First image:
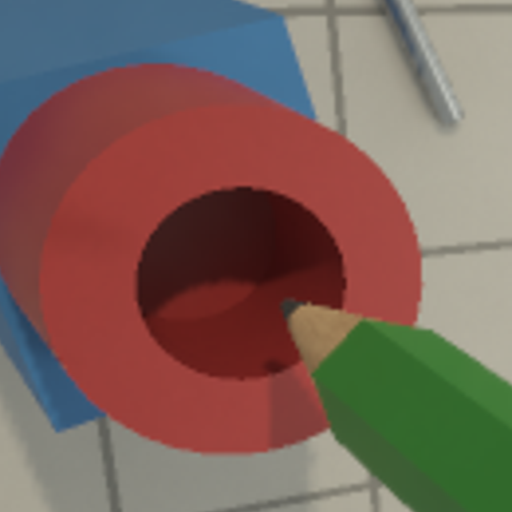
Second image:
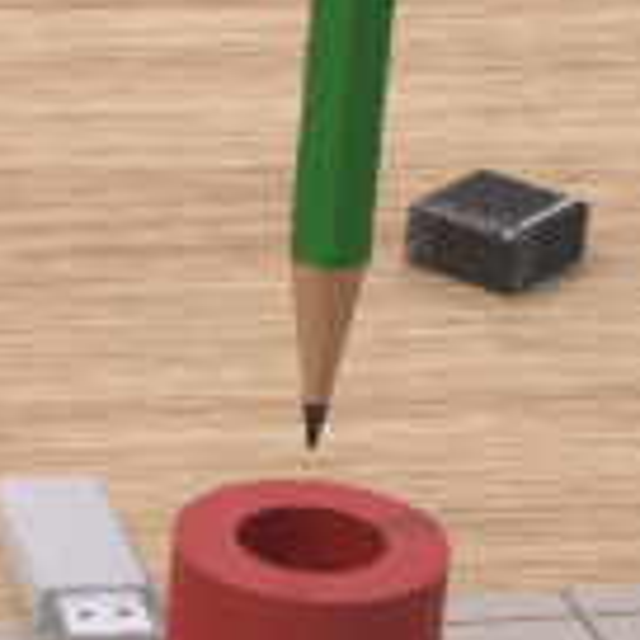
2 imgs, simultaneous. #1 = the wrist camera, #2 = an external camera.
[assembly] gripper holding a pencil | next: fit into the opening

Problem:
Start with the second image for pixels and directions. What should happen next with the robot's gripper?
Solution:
It's lined up and straight, so push it straight in.
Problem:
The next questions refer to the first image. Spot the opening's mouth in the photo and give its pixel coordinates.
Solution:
(244, 285)
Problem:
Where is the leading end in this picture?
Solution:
(287, 305)
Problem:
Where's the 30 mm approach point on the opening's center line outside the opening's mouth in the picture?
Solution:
(360, 382)
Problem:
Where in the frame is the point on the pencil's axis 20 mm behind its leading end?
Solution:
(369, 372)
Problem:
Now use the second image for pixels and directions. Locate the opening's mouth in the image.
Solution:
(311, 539)
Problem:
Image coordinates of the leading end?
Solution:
(311, 447)
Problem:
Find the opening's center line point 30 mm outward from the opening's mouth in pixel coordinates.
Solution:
(335, 287)
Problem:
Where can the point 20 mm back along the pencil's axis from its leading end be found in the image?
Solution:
(327, 278)
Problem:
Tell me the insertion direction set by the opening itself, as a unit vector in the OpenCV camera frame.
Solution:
[-0.04, 0.89, 0.45]
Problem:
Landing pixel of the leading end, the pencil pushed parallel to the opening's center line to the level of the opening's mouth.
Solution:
(303, 538)
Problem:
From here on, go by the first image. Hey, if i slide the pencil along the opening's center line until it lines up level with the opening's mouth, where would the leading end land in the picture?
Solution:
(249, 274)
